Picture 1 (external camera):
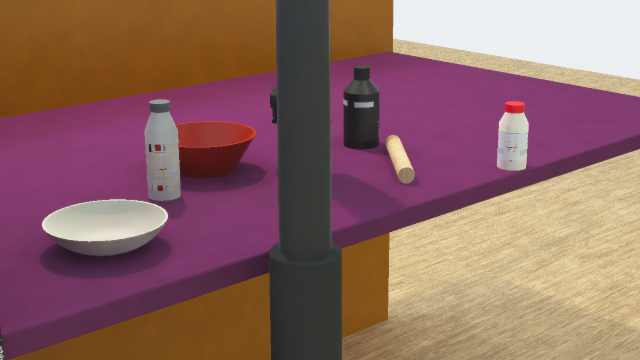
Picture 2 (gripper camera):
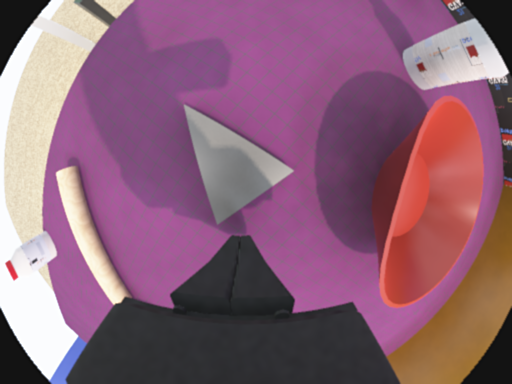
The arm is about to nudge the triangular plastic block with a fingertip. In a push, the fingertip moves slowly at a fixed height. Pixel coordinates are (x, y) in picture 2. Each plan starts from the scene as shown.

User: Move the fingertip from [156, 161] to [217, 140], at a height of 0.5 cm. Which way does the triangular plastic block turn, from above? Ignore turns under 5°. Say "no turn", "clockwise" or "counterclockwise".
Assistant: clockwise

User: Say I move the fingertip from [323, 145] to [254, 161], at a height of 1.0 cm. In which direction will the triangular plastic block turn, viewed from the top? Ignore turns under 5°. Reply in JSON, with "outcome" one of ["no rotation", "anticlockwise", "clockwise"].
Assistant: {"outcome": "clockwise"}

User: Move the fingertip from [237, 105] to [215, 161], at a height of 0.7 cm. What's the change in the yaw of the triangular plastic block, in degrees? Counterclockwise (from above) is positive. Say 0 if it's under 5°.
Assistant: 37
